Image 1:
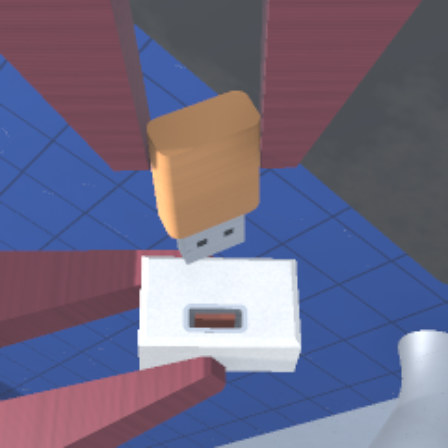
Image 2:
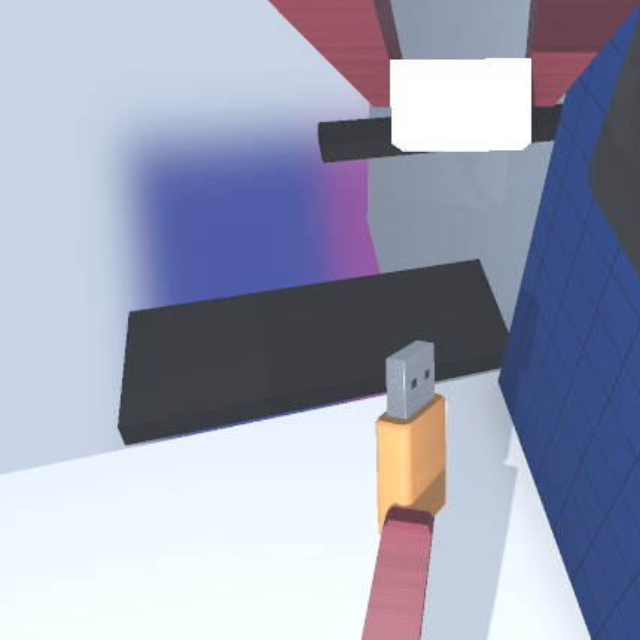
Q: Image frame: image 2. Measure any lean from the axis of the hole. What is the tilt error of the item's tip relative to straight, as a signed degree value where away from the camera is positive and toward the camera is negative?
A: +4°
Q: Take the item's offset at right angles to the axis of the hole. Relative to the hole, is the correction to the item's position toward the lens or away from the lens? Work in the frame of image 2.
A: Away from the lens
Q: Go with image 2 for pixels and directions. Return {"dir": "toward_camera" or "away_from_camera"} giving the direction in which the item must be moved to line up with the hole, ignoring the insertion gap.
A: {"dir": "away_from_camera"}
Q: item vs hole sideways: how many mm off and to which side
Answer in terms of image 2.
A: 6 mm, left
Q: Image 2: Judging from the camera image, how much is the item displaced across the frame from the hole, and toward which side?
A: 6 mm toward the left
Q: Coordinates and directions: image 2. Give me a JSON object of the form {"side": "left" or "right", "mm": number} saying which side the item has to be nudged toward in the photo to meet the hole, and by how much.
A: {"side": "right", "mm": 6}
